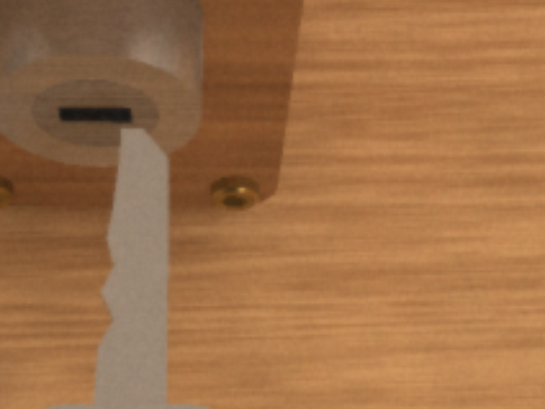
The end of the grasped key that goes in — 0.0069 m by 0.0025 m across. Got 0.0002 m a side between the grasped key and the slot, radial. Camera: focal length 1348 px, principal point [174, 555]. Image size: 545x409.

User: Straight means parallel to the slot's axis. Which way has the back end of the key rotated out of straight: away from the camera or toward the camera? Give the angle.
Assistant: Away from the camera, 4°
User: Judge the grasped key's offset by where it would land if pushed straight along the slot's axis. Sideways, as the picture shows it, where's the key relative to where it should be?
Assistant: Too far right
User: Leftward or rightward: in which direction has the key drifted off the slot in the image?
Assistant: Rightward
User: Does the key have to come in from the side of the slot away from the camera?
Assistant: No
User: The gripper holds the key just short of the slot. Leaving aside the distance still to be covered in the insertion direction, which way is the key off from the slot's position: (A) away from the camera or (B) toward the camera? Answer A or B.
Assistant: B
